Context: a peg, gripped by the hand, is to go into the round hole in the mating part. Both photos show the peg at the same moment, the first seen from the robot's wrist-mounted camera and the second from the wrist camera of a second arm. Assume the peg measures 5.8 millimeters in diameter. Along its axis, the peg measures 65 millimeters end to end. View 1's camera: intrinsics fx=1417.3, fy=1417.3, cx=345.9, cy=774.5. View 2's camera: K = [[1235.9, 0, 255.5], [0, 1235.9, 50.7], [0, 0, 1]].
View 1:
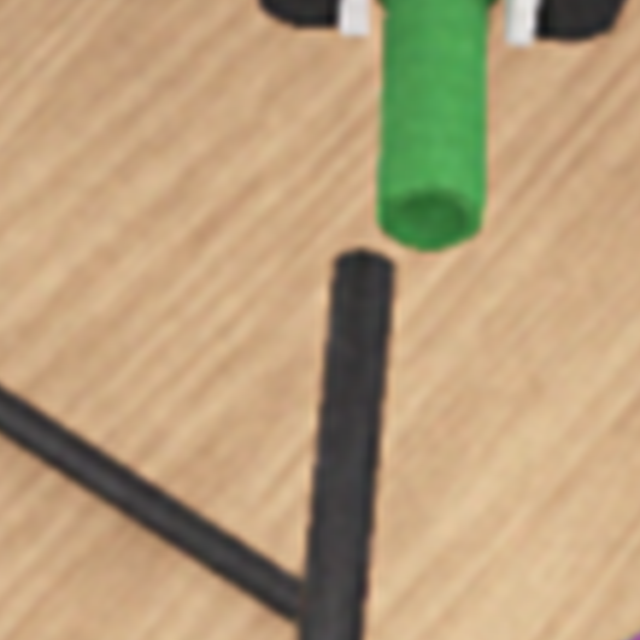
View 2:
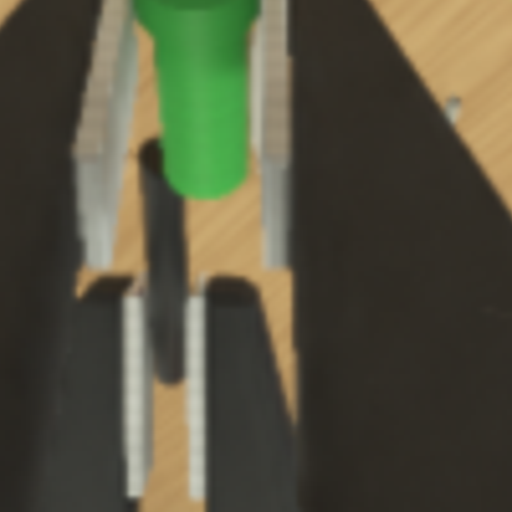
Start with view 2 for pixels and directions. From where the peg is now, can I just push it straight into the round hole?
Not yet. Swing the peg's back end 8° towards the camera, pivoting on its tip. Move the peg 5.0 mm right and 4.0 mm towards the camera. Then guide it straight in.

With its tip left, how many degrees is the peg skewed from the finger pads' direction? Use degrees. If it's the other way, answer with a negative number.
-5

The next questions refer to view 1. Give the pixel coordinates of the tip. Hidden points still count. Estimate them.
(365, 262)

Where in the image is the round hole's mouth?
(430, 220)

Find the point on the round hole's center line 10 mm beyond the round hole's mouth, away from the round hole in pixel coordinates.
(427, 322)

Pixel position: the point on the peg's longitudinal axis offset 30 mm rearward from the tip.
(334, 596)

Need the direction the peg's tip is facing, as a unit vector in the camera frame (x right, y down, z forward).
[0.09, -0.99, 0.15]

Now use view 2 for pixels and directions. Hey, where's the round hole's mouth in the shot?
(207, 168)

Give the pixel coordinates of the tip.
(161, 154)

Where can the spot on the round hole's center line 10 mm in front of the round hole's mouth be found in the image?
(209, 221)

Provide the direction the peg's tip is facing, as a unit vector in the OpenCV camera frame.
[0.04, -0.59, -0.81]

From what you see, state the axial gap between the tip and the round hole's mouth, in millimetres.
2.0 mm

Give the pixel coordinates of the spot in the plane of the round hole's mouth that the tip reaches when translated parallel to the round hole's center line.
(160, 143)

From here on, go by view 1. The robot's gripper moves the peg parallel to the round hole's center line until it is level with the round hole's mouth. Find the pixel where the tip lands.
(365, 243)

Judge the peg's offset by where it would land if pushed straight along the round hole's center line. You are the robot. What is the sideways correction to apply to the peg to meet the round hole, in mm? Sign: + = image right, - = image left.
+5.4 mm
